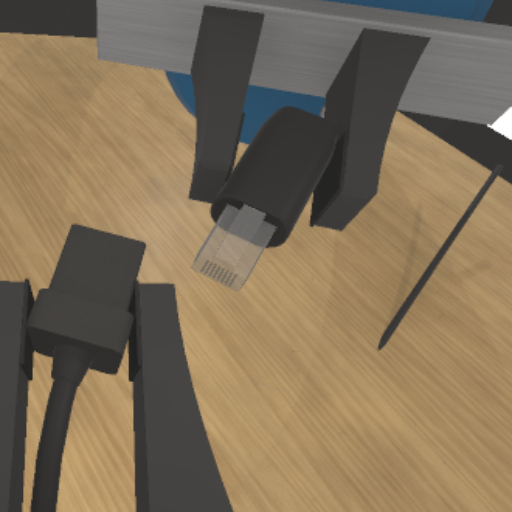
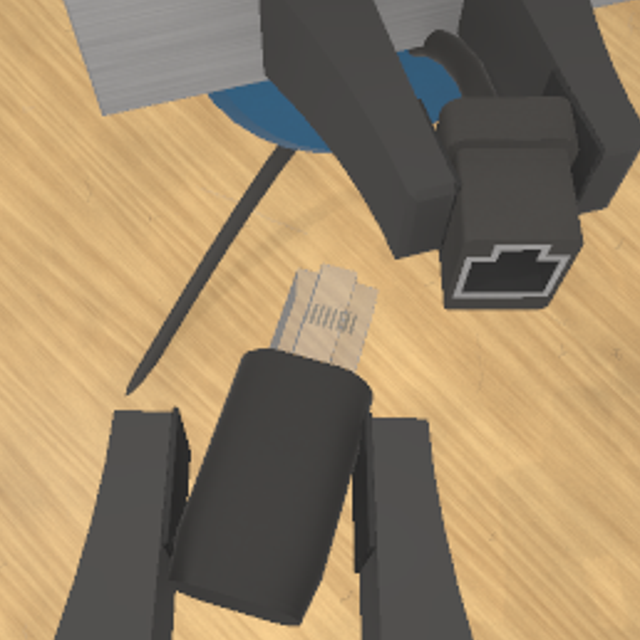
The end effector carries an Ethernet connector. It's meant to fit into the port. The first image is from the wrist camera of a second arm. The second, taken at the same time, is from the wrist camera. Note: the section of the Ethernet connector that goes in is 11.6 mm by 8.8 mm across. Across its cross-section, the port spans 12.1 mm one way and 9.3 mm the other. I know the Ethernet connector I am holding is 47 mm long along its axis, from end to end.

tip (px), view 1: [218, 273]
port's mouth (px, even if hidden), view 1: [106, 252]
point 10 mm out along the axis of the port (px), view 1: [118, 215]
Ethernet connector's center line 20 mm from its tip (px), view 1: [256, 207]
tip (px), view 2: [336, 291]
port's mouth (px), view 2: [508, 277]
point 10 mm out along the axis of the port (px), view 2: [516, 337]
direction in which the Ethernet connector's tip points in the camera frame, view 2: [0.28, -0.90, 0.34]
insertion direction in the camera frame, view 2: [0.01, -0.94, 0.35]
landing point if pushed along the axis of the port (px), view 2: [336, 279]
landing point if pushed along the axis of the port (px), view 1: [216, 282]
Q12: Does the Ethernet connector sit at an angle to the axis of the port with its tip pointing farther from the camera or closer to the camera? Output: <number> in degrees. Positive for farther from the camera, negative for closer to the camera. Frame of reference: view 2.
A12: +4
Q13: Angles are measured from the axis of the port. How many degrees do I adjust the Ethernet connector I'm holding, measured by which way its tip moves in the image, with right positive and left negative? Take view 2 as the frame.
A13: -15°
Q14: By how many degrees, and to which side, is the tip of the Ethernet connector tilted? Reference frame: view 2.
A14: 15° to the right
